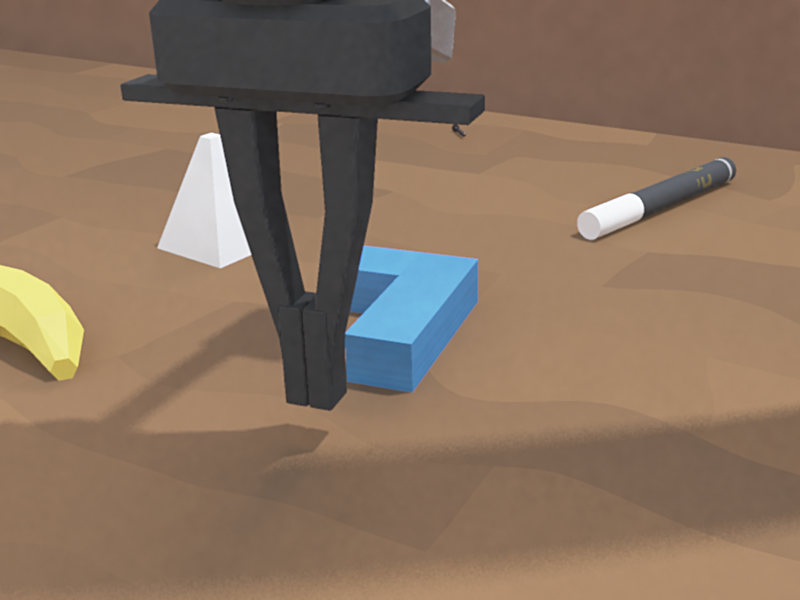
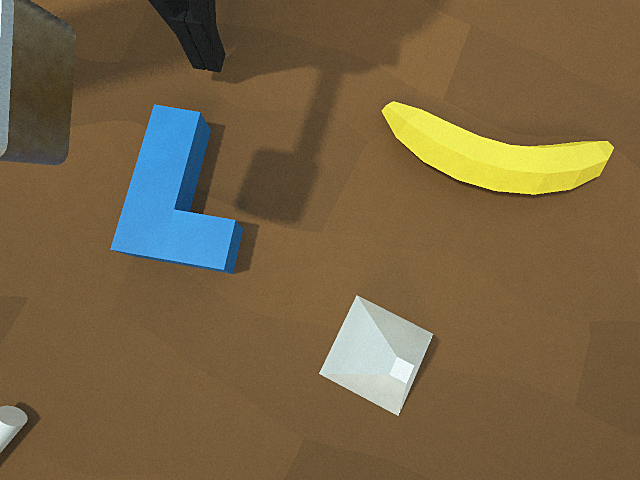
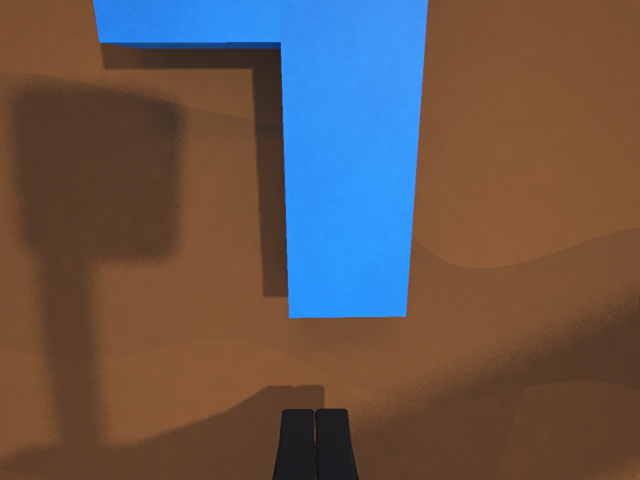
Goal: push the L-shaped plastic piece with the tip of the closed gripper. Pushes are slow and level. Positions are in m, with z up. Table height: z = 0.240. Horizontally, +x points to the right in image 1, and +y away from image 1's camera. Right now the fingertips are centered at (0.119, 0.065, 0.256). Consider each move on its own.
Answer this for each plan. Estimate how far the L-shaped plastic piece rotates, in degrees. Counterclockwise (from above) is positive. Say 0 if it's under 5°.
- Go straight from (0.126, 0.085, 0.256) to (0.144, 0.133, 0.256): 0
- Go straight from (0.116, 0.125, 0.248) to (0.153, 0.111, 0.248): 29
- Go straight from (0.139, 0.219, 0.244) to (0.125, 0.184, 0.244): 19
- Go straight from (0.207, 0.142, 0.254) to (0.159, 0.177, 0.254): 32
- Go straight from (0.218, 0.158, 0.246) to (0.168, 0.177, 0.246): 25
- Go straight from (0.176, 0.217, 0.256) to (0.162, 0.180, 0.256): 0
